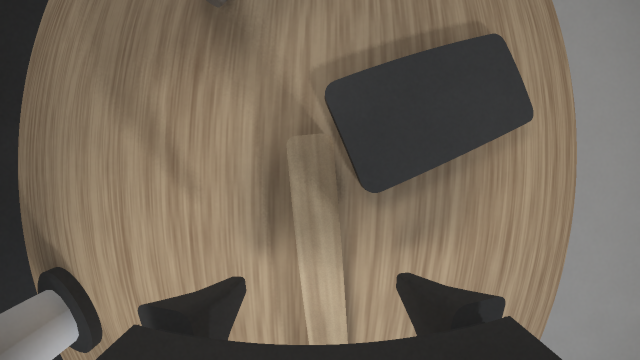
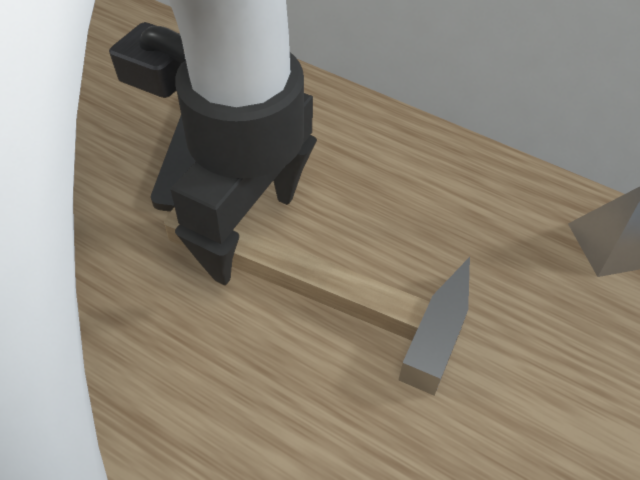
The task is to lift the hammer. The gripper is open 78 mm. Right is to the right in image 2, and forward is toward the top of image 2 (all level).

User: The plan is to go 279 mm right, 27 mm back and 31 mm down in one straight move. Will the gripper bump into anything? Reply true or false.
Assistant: true
